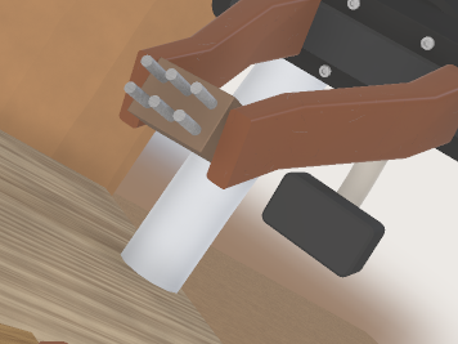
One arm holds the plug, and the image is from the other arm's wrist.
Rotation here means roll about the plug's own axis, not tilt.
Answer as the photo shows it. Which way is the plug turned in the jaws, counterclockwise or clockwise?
Counterclockwise
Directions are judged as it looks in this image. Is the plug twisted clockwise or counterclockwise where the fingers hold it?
Counterclockwise
